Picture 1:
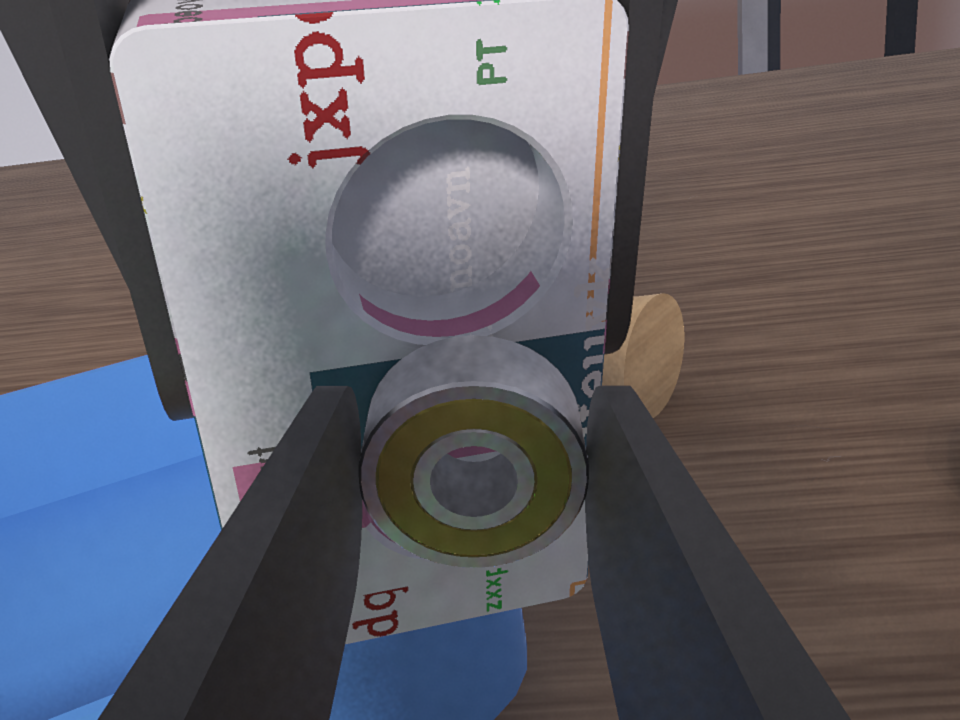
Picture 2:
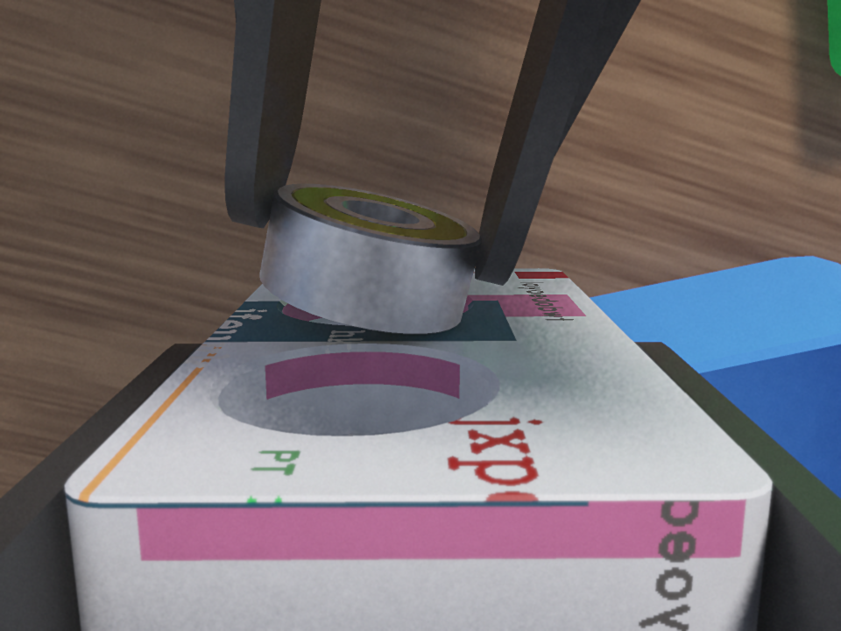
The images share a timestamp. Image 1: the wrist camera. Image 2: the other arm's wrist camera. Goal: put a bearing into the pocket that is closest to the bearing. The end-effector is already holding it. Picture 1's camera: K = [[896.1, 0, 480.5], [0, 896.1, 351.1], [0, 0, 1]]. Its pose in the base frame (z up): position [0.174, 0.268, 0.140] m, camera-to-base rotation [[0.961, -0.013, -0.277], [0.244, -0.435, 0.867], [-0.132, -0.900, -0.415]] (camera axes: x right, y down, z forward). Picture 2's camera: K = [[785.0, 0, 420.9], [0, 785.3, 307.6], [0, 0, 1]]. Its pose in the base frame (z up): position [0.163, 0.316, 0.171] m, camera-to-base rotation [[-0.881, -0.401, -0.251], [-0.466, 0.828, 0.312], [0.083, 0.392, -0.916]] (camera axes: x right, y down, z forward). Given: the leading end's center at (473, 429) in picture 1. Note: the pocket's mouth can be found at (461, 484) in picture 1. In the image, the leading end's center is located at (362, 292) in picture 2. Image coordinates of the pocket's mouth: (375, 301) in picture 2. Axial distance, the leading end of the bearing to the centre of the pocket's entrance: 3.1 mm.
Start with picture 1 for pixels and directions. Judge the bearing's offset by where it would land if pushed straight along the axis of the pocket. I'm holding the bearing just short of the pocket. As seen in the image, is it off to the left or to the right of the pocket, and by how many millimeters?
To the right, 3.2 mm
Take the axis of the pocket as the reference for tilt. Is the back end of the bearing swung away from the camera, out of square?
No
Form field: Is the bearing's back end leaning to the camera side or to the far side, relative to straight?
The back end leans 8° to the camera side.
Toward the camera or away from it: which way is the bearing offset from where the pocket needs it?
Toward
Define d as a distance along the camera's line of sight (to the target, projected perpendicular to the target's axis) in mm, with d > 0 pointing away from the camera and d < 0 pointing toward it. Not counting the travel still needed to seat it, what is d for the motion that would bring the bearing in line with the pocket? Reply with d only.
9.4
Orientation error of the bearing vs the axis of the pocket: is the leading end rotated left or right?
right
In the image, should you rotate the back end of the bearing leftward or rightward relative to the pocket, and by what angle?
Rightward, 12°
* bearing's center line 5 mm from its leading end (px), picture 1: (473, 458)
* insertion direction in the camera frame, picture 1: [-0.24, -0.53, 0.81]
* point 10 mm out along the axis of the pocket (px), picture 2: (374, 216)
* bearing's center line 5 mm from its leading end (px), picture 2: (372, 246)
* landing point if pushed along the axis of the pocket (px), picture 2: (363, 322)
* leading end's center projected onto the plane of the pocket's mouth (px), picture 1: (466, 410)
